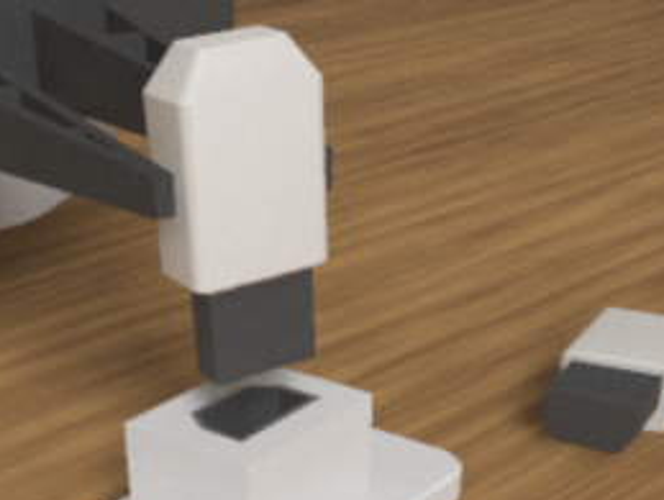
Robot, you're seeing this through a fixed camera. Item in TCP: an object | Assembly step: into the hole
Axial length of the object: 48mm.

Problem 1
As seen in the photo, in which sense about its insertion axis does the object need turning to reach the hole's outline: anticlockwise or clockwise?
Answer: anticlockwise
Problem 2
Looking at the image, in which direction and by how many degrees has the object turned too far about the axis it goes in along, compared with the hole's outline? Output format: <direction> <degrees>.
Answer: clockwise 21.6
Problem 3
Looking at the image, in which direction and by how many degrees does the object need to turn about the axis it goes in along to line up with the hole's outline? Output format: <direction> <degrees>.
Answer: counterclockwise 21.6
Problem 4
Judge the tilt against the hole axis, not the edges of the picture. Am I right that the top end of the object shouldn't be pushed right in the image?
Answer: No
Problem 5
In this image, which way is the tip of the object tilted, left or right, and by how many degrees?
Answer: Right, 2.3 degrees
